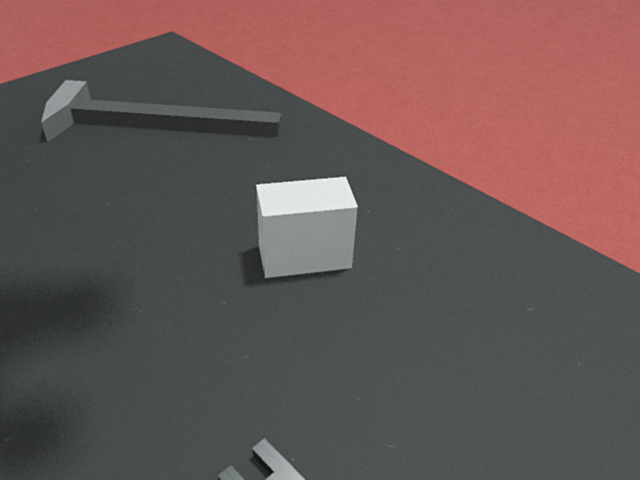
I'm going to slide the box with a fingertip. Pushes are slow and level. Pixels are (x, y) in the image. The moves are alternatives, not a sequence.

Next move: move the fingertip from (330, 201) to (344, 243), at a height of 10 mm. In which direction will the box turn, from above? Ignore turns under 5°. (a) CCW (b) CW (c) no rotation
b

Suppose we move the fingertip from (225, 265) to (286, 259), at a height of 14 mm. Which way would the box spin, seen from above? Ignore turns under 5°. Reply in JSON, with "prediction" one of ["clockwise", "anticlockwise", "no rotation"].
{"prediction": "anticlockwise"}

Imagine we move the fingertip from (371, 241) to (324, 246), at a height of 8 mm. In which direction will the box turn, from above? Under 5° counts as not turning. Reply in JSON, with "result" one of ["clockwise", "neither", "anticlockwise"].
{"result": "neither"}

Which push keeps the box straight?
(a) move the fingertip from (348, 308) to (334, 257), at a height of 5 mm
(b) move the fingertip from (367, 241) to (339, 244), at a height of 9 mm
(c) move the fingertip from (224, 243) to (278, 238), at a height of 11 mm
(b)

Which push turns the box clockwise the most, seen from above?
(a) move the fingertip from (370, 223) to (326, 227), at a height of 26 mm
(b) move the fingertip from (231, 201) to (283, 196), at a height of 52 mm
(b)

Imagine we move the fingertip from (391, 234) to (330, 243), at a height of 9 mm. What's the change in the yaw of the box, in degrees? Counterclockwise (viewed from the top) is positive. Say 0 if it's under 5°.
0

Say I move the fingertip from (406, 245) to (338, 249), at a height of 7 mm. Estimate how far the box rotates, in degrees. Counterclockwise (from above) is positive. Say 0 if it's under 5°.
0

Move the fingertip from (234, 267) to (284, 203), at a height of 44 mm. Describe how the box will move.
It slides, and turns clockwise by about 45° (seen from above).

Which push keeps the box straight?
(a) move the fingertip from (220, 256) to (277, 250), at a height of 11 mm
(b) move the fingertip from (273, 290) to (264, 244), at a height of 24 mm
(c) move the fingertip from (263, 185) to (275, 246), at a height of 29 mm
(a)
